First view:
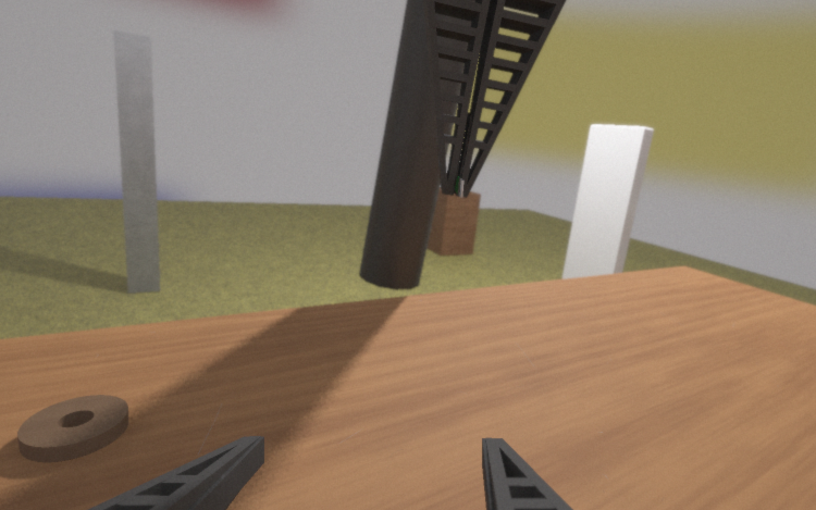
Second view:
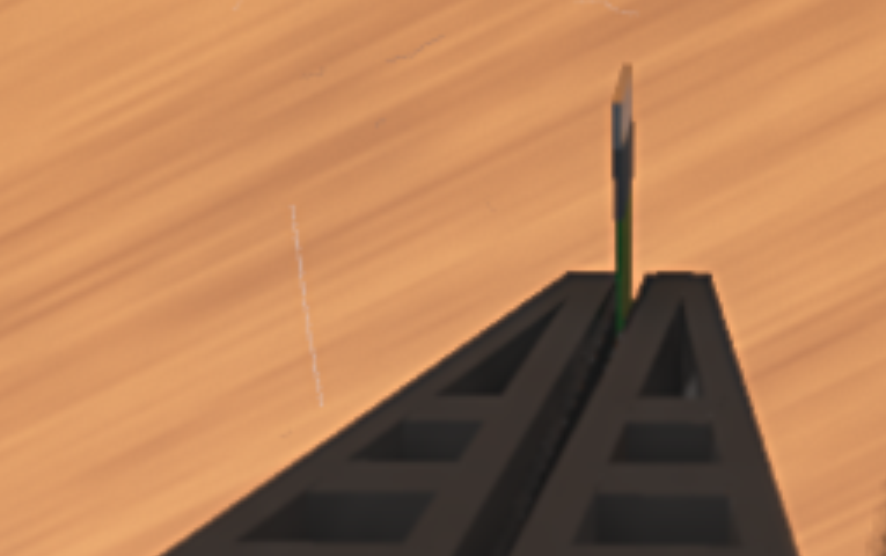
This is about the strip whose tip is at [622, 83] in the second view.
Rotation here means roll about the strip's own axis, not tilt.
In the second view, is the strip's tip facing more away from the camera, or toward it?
toward
